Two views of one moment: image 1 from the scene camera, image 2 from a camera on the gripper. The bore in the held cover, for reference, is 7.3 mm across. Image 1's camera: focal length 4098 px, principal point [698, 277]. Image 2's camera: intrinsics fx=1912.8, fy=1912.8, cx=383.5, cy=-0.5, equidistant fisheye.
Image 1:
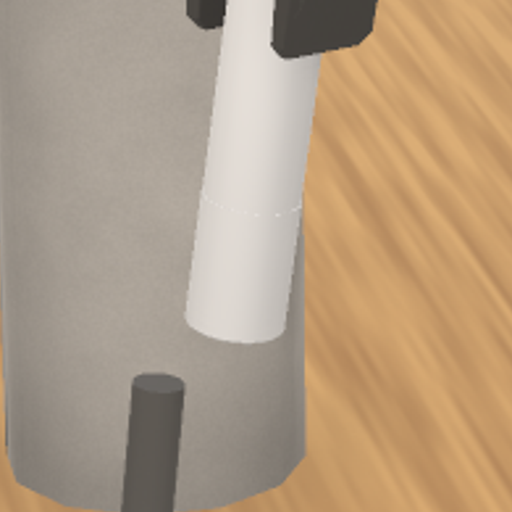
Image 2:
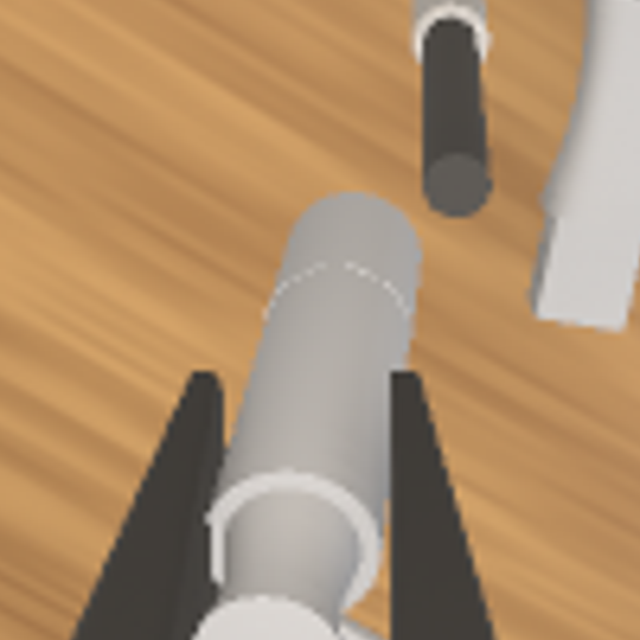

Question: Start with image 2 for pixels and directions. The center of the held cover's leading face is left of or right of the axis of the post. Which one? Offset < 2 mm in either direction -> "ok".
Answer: Left

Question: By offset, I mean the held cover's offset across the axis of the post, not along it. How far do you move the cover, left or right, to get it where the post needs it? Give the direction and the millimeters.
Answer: 10 mm right

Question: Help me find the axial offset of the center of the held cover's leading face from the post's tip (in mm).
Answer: 11

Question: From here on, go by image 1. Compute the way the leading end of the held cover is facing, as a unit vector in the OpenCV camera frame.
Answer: [-0.16, 0.92, 0.36]

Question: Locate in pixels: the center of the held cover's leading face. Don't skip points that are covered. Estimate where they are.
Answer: [234, 324]

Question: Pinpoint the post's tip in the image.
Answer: [158, 382]

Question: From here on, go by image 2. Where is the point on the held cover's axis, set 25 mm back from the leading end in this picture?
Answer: [329, 371]

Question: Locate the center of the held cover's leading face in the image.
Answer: [354, 253]

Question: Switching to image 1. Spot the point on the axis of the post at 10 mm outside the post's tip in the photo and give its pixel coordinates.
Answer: [165, 309]

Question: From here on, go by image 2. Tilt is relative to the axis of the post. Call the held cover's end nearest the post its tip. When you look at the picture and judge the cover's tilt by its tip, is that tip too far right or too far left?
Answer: The tip is too far right.

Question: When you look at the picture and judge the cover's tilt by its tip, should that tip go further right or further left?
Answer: The tip should go further left.

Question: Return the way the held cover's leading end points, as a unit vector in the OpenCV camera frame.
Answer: [0.07, -0.26, 0.96]

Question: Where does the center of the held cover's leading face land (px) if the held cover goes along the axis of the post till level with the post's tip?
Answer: [358, 212]

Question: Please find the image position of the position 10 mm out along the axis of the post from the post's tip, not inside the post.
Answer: [458, 224]

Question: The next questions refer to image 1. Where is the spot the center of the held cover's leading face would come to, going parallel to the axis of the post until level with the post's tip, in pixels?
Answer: [226, 403]

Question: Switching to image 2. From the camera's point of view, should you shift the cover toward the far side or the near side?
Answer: The near side

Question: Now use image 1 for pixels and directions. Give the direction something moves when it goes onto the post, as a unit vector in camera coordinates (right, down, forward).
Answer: [-0.13, 0.93, 0.33]

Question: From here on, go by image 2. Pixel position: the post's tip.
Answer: [457, 186]

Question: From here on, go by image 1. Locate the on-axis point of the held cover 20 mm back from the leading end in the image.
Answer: [254, 176]

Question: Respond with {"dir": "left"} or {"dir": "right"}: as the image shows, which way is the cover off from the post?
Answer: {"dir": "right"}

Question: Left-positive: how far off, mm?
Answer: -9 mm
